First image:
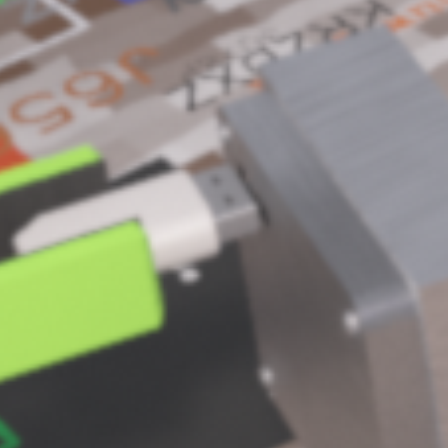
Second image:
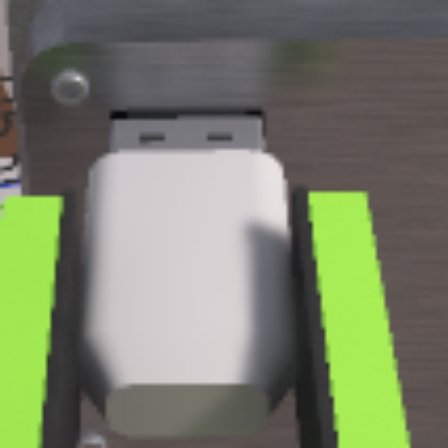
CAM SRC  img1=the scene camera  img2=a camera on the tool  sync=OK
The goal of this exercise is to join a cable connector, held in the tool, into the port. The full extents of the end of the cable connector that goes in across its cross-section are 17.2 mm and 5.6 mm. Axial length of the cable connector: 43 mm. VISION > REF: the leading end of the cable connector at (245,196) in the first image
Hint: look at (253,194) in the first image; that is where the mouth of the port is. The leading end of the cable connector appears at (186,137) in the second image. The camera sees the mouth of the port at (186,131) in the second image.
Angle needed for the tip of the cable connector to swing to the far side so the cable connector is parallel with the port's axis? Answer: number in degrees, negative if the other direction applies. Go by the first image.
1
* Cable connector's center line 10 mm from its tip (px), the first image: (194,212)
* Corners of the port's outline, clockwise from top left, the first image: (235,158), (266,203), (270,231), (240,186)
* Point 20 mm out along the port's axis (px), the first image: (151,228)
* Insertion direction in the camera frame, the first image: [0.92, -0.25, 0.30]
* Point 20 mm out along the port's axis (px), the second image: (188,241)
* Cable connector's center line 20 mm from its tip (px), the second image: (186,250)
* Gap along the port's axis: 2 mm
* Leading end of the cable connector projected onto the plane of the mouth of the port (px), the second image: (186,129)
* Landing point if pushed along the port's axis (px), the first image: (252,193)
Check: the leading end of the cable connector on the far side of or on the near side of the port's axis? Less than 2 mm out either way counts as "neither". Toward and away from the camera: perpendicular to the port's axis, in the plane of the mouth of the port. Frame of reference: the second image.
neither
